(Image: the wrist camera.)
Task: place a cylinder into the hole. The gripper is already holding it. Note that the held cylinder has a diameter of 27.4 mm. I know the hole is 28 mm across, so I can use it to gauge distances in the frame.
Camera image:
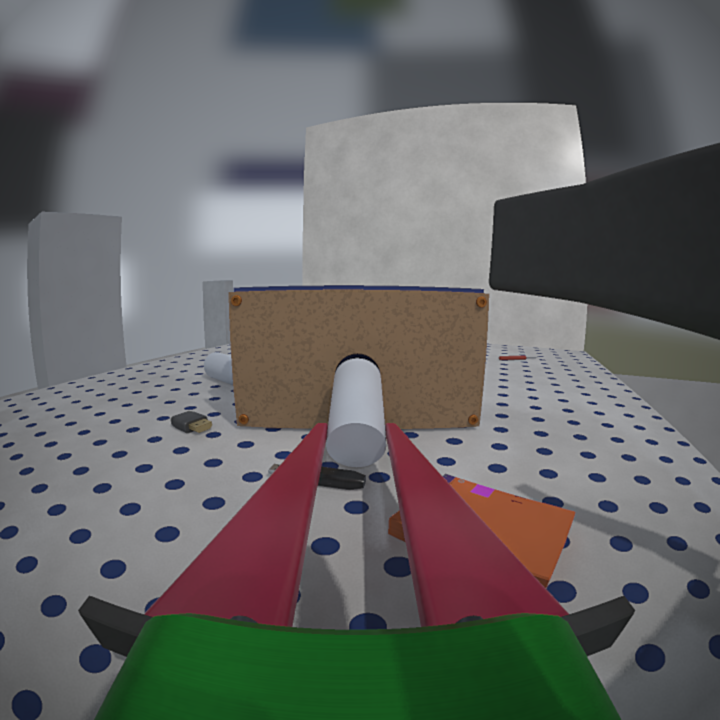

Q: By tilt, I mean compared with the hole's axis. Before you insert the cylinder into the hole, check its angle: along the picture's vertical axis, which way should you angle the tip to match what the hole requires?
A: Down
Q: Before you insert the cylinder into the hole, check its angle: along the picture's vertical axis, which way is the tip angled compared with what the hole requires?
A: Up
